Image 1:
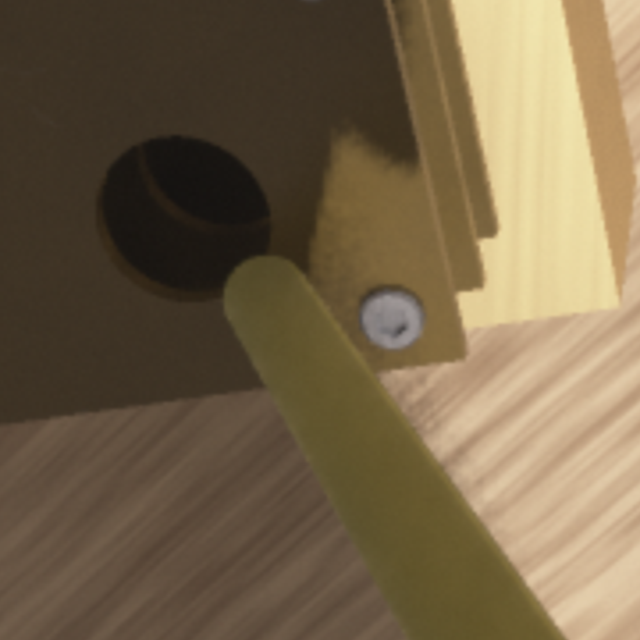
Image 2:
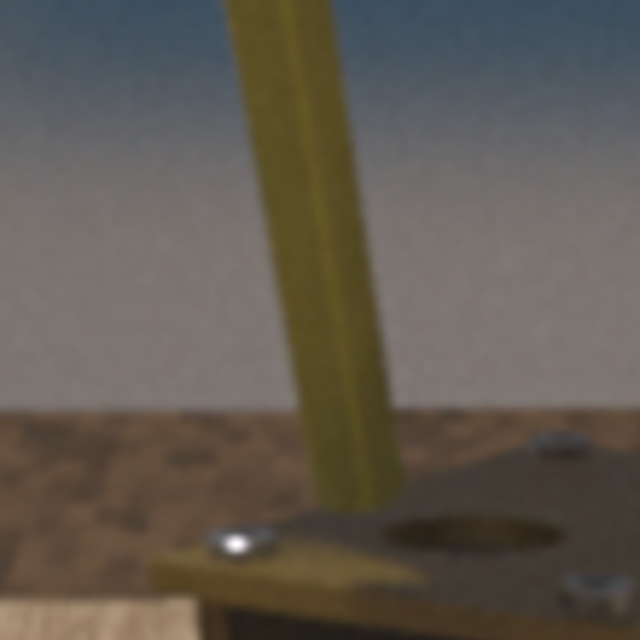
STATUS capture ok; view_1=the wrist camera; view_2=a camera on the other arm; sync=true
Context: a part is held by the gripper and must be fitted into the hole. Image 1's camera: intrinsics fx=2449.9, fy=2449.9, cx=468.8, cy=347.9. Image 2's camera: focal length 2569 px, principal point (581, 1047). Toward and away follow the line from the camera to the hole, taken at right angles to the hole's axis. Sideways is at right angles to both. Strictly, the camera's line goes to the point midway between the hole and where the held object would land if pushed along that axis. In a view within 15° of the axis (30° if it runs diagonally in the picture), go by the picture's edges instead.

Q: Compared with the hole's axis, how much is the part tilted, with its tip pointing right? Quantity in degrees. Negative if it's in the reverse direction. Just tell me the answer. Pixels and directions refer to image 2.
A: 7
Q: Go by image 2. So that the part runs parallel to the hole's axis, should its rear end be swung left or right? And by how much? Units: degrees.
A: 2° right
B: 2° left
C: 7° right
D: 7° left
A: C
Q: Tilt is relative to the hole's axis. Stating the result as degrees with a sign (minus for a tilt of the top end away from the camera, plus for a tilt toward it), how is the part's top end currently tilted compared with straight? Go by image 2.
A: +20°
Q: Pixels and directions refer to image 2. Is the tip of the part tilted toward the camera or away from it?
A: away
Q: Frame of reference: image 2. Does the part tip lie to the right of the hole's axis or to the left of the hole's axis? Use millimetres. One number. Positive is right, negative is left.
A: -9.5
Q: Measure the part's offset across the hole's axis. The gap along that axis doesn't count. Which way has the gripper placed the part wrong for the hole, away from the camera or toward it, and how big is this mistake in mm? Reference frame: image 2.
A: Toward the camera, 2.3 mm.
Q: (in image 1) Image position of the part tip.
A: (266, 298)
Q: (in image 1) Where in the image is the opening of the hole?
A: (182, 220)
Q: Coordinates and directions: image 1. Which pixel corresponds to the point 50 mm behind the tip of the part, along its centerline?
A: (376, 471)
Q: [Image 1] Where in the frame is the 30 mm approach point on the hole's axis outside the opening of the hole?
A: (101, 360)
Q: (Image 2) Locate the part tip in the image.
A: (359, 488)
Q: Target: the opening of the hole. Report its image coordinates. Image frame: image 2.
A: (473, 534)
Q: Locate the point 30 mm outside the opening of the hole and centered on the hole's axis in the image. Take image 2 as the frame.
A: (471, 163)
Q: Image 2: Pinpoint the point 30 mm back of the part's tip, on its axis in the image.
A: (301, 143)
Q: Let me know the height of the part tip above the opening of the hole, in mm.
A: 4.4 mm
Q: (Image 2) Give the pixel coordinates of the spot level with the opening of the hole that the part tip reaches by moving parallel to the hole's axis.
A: (360, 540)
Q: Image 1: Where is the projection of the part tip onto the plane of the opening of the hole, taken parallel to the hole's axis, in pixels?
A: (275, 278)
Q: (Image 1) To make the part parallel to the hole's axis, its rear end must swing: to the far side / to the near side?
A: Far side
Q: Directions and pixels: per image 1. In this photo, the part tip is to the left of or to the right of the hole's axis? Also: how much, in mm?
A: Right, 9.8 mm
